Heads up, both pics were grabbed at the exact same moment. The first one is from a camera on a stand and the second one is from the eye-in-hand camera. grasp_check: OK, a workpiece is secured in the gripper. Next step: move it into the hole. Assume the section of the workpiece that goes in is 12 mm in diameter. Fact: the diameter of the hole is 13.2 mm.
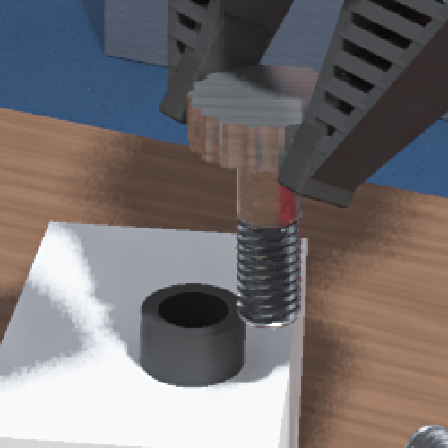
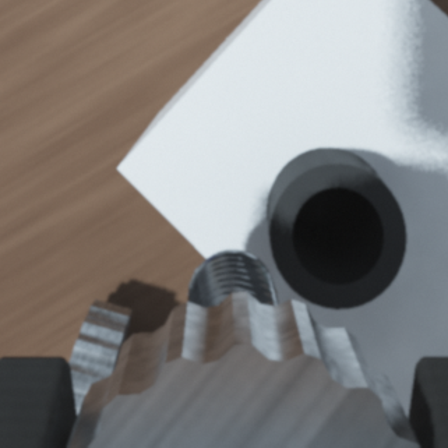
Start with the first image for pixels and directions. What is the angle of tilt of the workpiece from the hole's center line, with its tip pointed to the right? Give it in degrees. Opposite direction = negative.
2
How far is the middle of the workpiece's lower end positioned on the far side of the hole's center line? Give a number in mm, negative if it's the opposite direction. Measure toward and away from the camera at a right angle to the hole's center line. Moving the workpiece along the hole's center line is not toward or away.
-8.3
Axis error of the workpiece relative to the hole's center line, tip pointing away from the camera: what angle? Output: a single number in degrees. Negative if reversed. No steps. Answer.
-1
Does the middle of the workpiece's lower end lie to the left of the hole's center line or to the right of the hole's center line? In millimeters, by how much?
13.9 mm right
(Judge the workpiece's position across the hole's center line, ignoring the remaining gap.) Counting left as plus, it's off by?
-13.9 mm
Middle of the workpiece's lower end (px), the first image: (268, 313)
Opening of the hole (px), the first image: (193, 309)
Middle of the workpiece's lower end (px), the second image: (232, 293)
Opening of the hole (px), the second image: (338, 235)
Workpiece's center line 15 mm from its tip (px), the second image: (234, 353)
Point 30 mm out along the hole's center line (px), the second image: (385, 350)
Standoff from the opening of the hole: 4.3 mm
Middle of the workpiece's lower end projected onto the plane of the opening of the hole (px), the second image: (232, 279)
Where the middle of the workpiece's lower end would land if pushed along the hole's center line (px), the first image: (268, 334)
